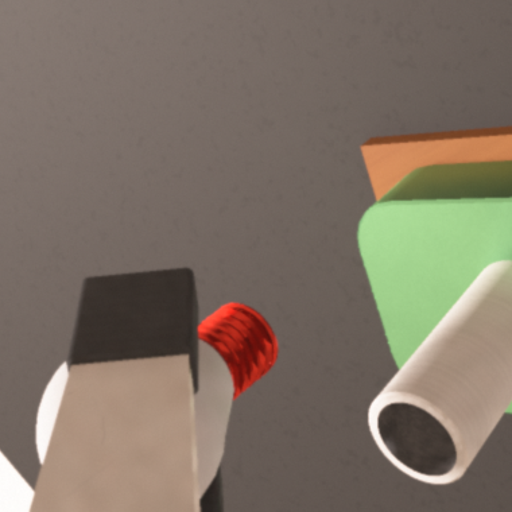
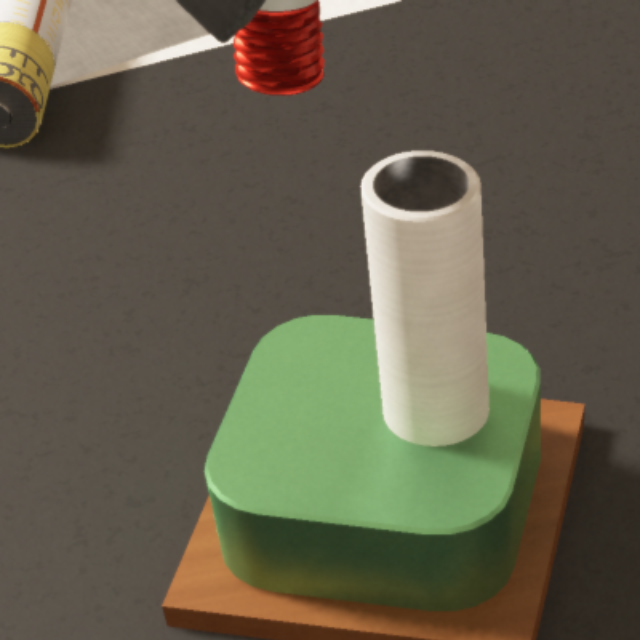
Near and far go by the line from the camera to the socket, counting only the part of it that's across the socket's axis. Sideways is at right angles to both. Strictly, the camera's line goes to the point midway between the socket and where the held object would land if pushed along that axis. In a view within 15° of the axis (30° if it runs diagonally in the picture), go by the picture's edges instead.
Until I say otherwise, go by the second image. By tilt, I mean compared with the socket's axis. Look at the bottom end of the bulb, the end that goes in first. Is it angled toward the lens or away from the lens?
toward
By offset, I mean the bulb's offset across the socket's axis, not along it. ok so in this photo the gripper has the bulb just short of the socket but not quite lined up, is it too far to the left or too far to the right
too far to the left
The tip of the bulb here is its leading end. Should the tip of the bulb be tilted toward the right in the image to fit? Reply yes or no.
yes
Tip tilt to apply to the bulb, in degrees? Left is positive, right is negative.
-3°
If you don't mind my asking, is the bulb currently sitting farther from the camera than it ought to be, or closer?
farther
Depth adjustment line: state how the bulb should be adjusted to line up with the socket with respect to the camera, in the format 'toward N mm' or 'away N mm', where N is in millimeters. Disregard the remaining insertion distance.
toward 26.5 mm
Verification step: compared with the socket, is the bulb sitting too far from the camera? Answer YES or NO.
YES
